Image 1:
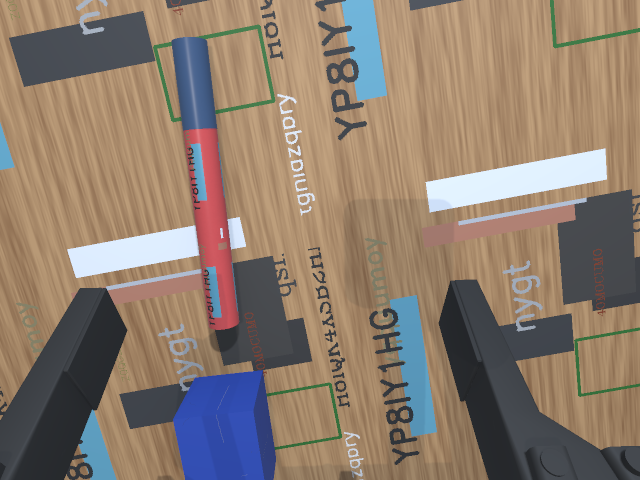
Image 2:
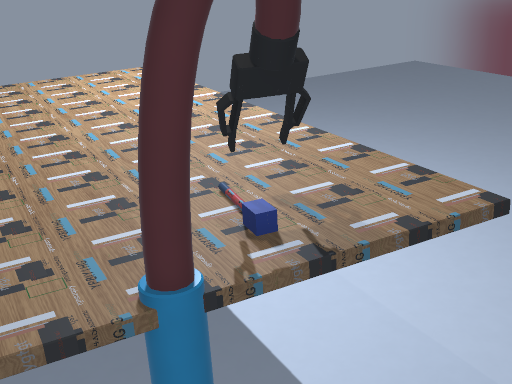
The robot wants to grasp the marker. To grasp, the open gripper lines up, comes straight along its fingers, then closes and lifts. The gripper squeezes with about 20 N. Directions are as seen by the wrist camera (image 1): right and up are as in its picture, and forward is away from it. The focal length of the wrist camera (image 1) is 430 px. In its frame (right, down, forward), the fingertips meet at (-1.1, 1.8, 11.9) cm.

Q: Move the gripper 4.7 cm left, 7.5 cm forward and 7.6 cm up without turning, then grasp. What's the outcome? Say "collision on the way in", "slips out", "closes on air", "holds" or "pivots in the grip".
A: closes on air
